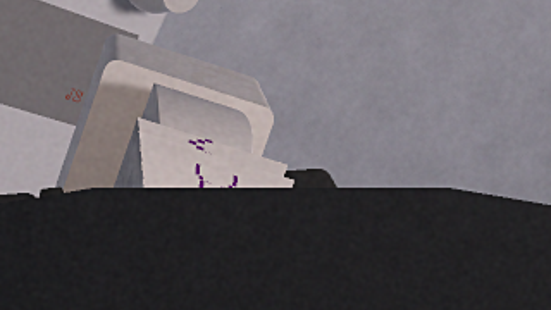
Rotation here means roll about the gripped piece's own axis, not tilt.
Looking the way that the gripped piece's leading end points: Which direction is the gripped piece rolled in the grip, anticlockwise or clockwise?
clockwise
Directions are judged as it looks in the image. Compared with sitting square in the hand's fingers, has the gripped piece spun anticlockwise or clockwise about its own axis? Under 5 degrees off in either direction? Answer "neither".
clockwise
